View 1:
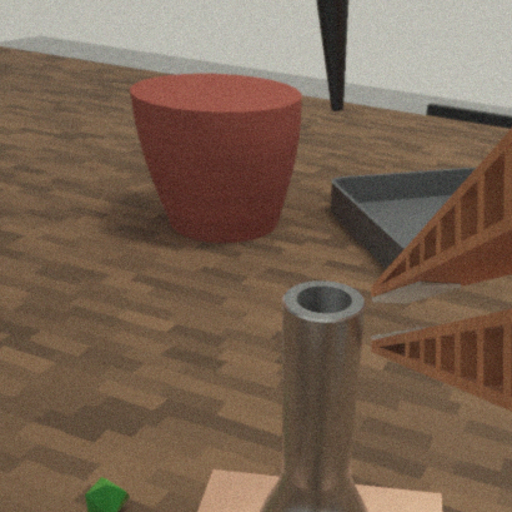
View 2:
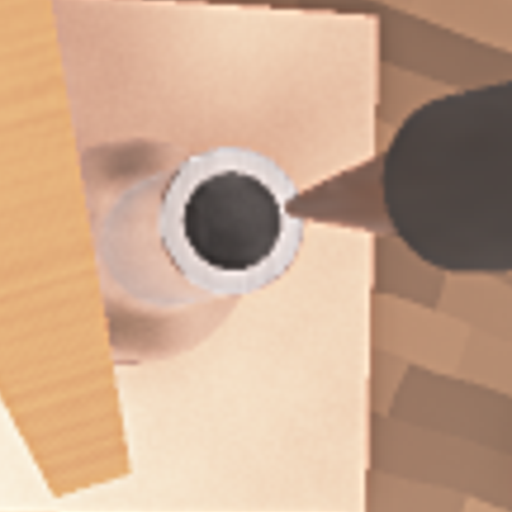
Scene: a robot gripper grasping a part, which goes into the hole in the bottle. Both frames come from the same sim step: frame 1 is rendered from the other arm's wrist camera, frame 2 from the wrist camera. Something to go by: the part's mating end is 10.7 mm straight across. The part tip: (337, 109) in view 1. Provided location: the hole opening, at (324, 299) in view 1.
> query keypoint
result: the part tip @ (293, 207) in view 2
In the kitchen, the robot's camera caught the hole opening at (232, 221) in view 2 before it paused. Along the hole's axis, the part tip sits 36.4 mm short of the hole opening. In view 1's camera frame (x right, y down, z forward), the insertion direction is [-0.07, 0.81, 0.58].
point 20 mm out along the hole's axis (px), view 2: (267, 210)
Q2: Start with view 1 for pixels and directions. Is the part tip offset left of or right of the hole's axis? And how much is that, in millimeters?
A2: 1 mm right
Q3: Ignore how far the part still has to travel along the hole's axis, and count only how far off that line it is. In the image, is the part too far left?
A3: No
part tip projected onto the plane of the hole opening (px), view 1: (328, 297)
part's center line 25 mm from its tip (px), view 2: (378, 195)
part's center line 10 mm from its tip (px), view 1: (334, 44)
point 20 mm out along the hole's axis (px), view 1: (328, 204)
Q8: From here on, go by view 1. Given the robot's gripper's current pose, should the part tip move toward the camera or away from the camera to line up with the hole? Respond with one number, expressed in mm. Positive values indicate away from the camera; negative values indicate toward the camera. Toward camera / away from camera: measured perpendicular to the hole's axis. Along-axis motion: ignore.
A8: -1
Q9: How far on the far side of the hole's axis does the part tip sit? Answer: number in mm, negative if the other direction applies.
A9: 1
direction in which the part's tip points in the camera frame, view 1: [0.04, 0.83, 0.56]
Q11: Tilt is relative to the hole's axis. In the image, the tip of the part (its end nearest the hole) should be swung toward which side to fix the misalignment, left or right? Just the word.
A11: left
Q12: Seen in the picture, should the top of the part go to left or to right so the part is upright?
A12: right
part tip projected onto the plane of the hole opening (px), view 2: (226, 227)
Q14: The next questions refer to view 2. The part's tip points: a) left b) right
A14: a
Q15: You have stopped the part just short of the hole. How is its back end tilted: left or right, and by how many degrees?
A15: Right, 5.9°
